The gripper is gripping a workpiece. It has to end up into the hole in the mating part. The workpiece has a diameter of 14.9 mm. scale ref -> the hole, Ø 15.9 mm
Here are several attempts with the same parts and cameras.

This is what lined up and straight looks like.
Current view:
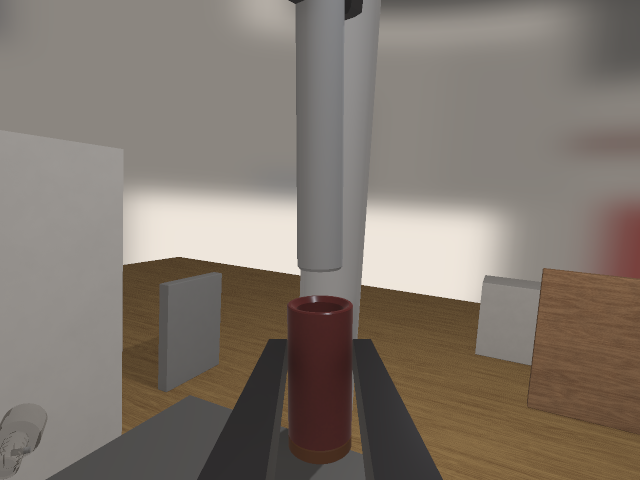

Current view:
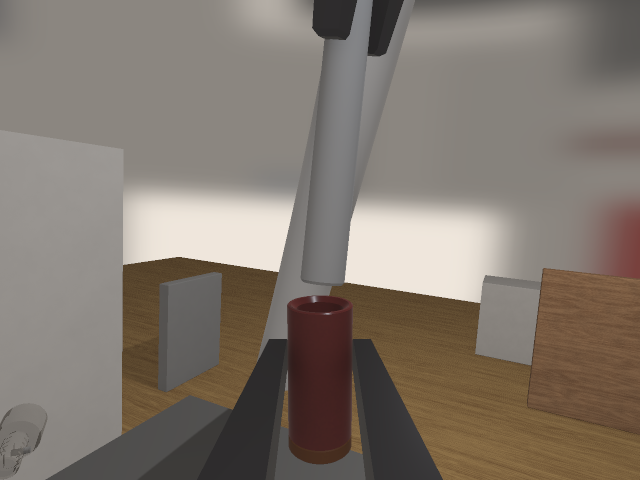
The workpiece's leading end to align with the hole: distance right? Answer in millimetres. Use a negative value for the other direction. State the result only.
-0.7
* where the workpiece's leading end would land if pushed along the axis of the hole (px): [322, 301]

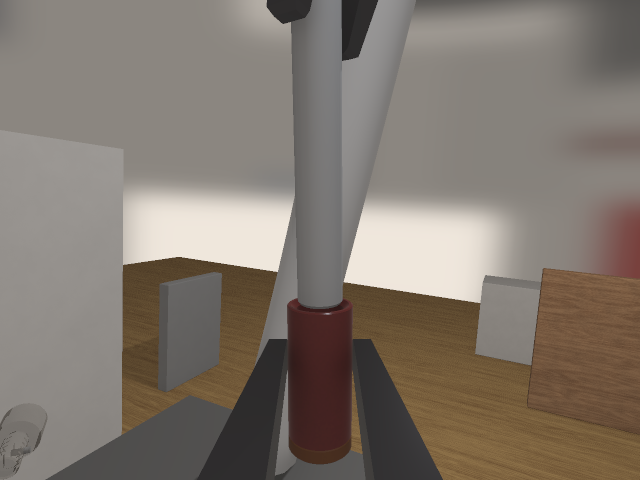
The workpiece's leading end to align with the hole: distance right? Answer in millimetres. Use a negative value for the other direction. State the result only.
-0.1
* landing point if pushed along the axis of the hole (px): [320, 303]

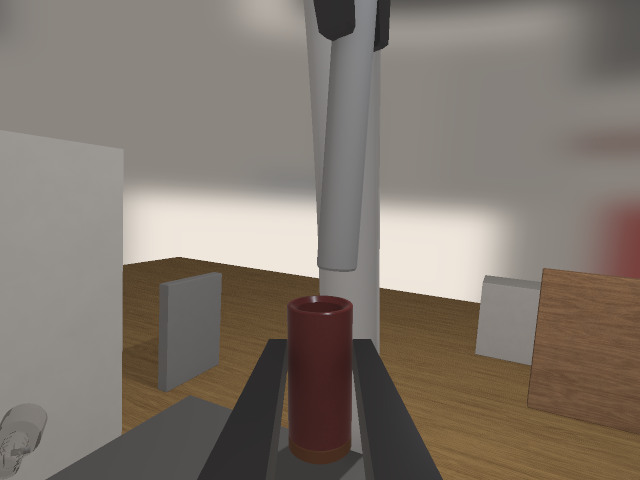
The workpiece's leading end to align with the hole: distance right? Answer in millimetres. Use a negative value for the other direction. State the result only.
-5.8
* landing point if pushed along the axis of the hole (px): [336, 291]

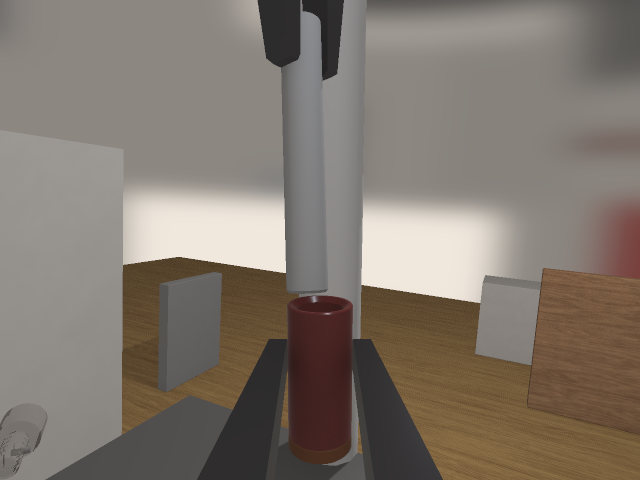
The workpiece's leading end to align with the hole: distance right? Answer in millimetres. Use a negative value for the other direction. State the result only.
4.3
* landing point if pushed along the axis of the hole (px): [307, 295]

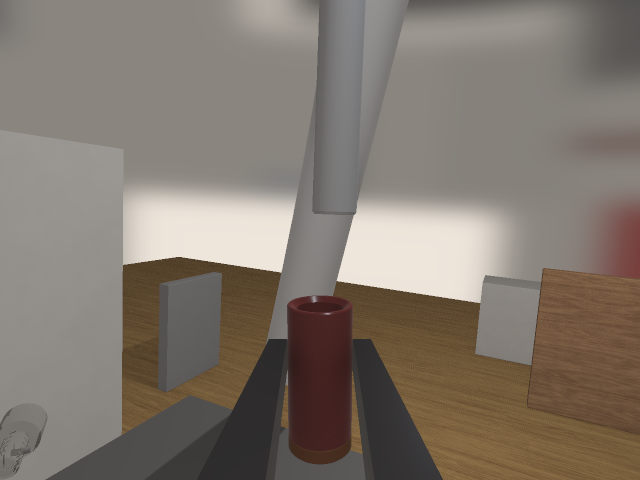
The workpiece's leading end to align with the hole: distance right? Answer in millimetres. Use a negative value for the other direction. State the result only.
-4.7
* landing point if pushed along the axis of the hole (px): [333, 299]

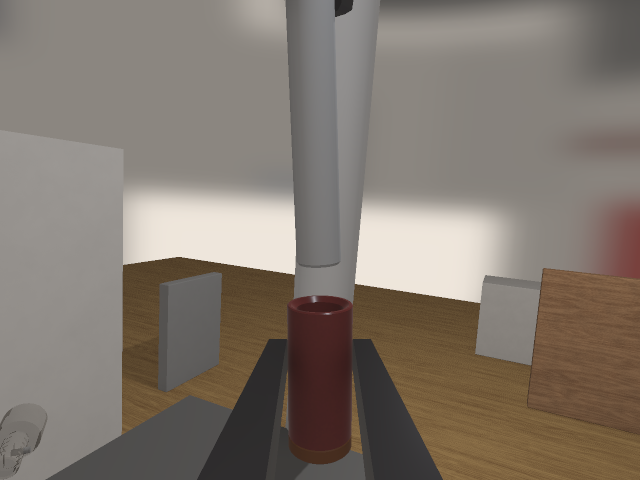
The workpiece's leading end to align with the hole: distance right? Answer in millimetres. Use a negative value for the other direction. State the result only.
0.4
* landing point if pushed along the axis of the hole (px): [318, 301]

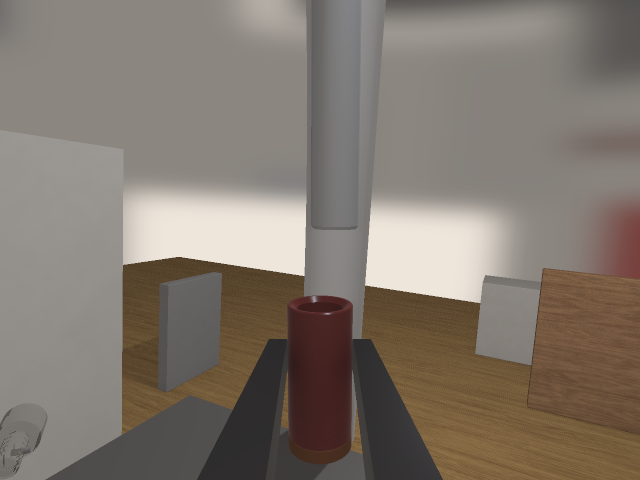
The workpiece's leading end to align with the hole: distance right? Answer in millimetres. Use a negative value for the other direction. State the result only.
-4.7
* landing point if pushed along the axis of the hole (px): [334, 306]
